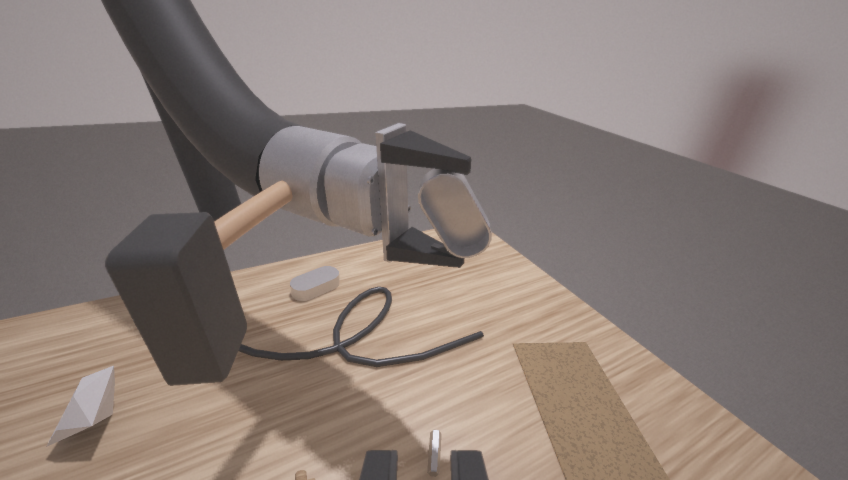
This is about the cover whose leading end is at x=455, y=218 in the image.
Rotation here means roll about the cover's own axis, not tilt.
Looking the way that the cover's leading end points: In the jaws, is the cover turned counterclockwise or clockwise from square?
Clockwise
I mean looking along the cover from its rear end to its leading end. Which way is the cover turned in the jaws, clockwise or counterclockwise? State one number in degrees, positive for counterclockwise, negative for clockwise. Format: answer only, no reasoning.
-30
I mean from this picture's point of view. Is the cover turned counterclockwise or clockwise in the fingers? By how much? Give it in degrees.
30 deg counterclockwise
